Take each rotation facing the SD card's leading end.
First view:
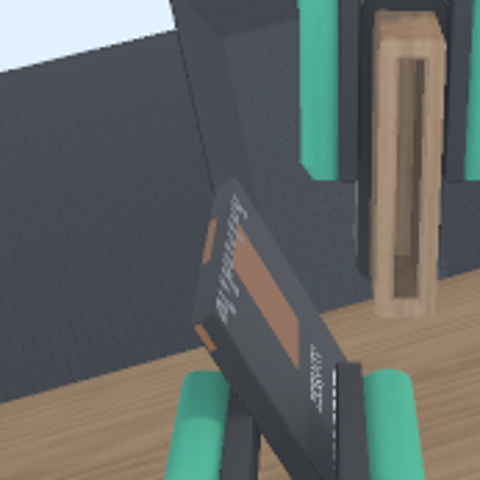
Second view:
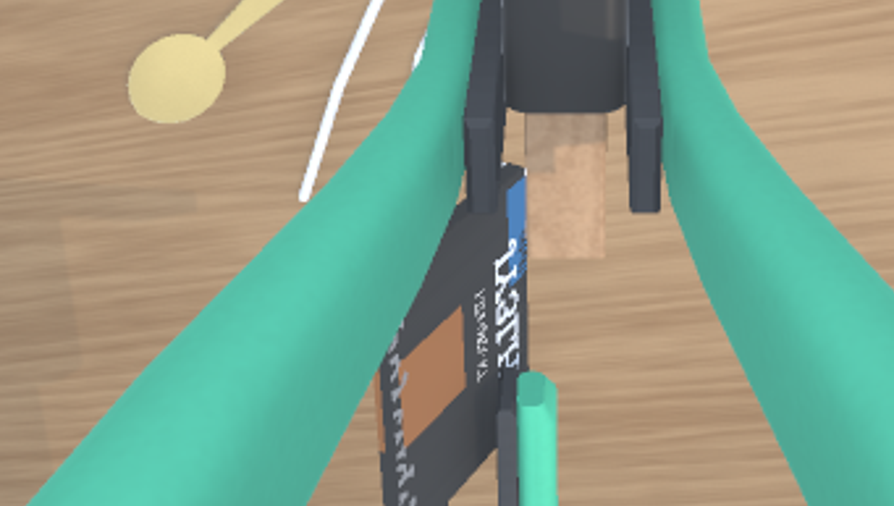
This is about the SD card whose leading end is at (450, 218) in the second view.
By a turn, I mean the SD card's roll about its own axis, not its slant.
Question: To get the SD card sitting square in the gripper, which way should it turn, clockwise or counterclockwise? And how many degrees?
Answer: Counterclockwise, 29°

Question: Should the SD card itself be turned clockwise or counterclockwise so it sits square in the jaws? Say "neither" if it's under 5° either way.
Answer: Counterclockwise
